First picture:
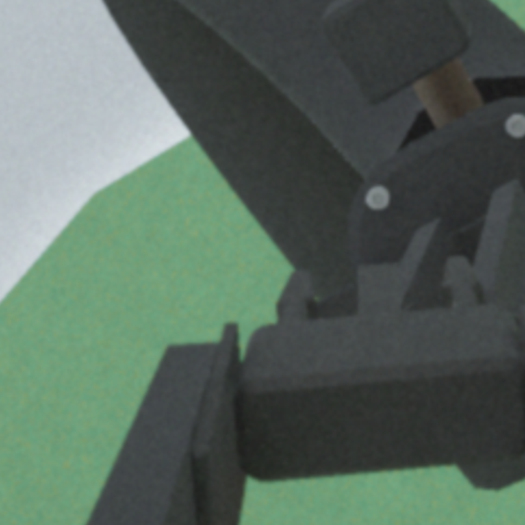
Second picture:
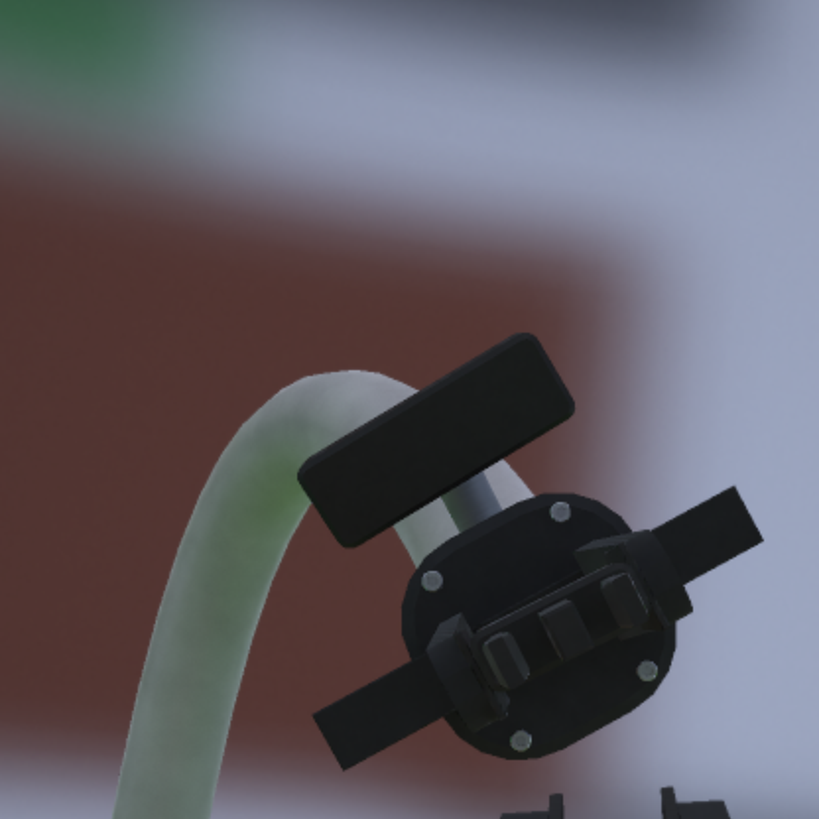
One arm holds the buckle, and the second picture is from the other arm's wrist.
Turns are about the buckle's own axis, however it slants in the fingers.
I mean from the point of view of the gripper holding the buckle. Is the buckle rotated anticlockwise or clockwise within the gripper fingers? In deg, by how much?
2 degrees anticlockwise
